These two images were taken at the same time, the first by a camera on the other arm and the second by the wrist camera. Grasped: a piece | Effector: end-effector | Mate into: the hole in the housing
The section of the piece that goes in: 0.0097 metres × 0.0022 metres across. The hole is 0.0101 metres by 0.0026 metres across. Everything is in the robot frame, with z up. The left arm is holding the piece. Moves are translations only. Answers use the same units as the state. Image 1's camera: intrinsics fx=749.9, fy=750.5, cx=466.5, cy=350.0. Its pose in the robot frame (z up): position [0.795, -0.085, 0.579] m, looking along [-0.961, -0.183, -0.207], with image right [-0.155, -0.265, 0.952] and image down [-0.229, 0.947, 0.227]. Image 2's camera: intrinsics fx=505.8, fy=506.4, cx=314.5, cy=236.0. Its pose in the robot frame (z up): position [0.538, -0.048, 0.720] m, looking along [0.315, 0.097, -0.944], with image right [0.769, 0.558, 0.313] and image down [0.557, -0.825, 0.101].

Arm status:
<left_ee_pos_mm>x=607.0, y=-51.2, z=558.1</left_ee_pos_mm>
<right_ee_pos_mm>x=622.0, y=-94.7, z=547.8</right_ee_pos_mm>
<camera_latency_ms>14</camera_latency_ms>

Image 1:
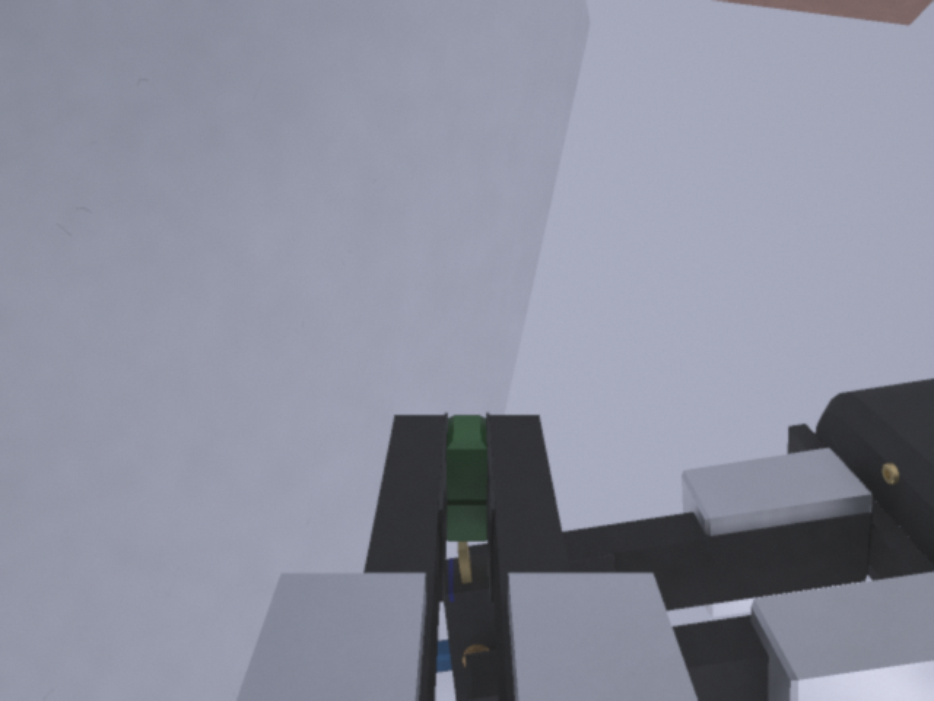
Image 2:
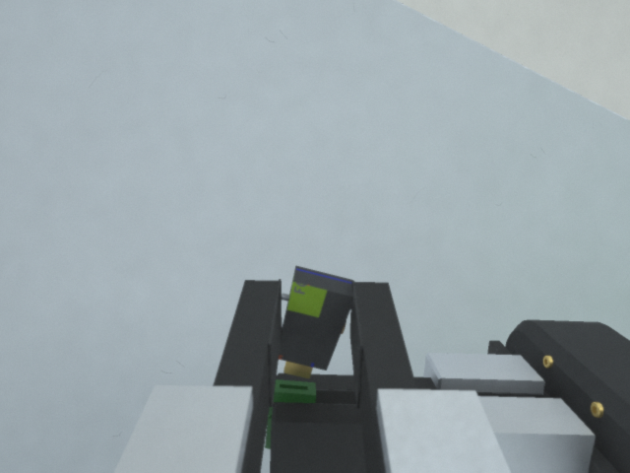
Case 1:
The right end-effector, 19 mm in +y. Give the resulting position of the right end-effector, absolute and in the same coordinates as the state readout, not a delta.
x=622.0, y=-75.7, z=547.8

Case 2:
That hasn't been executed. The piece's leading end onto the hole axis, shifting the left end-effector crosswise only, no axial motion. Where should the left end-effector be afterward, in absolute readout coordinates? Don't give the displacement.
x=606.3, y=-51.8, z=559.1
